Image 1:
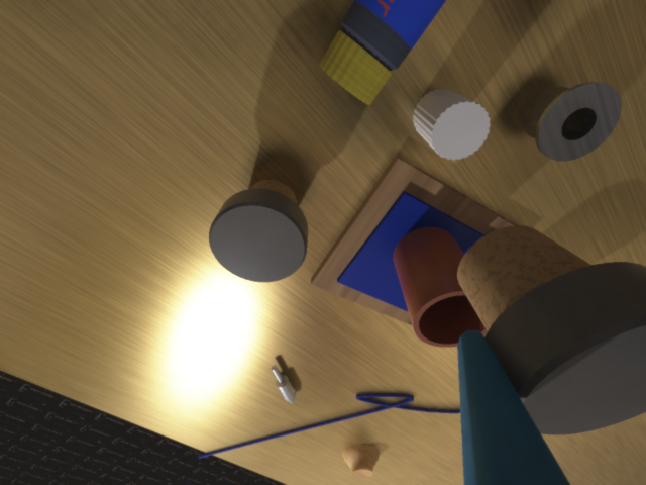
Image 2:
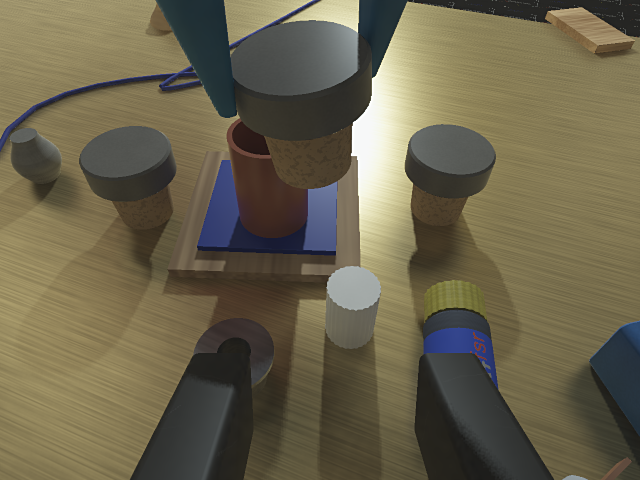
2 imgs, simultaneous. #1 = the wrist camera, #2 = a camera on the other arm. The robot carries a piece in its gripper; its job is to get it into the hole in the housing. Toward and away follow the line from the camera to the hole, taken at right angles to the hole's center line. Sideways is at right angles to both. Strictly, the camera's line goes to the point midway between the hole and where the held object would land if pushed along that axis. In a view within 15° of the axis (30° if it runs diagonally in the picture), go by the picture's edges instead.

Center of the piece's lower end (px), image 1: (500, 263)
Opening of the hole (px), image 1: (454, 321)
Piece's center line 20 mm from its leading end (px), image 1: (552, 317)
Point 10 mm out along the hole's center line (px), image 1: (464, 342)
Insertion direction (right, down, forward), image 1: [0.01, -0.56, 0.83]
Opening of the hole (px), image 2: (267, 133)
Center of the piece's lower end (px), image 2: (313, 161)
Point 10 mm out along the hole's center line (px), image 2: (265, 110)
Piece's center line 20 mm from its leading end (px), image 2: (305, 108)
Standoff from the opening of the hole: 13.4 mm
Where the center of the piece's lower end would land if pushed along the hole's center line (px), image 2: (312, 192)
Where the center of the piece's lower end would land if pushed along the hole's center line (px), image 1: (480, 236)

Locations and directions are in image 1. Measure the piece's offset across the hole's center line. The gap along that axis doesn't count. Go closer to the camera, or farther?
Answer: Farther.

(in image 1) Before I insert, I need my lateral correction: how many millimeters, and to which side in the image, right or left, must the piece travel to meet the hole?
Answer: 20.8 mm, left

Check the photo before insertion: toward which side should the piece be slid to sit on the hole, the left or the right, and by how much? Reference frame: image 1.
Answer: The left, 20.8 mm

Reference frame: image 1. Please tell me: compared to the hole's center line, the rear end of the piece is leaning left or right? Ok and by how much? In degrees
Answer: 6 degrees right

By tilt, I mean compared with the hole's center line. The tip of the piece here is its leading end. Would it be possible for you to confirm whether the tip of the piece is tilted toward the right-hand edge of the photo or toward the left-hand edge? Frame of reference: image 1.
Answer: It is tilted toward the left-hand edge.
